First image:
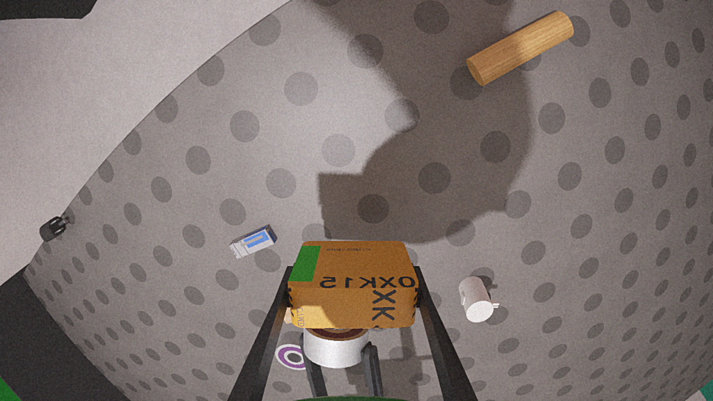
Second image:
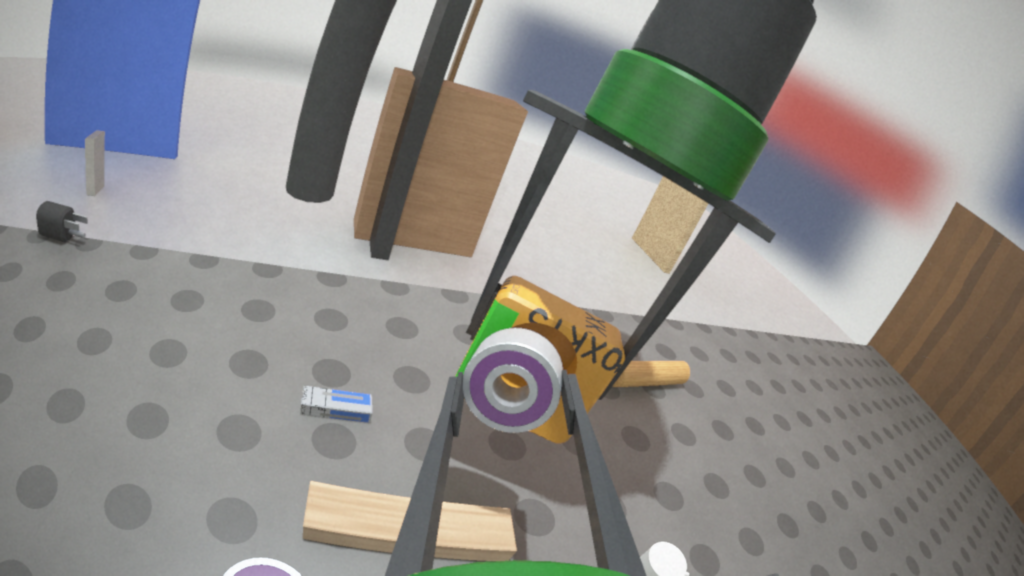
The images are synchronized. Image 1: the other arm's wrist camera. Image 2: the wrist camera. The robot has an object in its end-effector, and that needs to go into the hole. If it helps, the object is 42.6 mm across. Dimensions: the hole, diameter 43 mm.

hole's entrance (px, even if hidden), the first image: (347, 305)
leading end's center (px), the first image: (336, 323)
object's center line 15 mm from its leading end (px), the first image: (335, 342)
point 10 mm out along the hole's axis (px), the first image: (347, 318)
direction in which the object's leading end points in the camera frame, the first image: [0.06, -0.99, -0.15]
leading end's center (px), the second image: (517, 371)
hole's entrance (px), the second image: (533, 362)
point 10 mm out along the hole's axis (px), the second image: (531, 372)
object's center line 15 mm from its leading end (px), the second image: (512, 384)
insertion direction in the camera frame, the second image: [0.14, -0.33, 0.93]
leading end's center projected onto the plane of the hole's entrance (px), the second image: (521, 357)
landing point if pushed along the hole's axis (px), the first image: (335, 304)
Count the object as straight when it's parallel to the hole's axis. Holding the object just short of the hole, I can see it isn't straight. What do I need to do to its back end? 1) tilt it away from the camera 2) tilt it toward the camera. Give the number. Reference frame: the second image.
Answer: 1
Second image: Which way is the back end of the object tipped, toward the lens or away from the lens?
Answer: Toward the lens
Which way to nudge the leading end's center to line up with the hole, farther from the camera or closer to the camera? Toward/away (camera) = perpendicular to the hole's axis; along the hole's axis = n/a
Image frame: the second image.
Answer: farther
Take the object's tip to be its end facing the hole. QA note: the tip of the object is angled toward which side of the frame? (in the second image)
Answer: Right
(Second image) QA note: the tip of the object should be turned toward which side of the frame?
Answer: Left
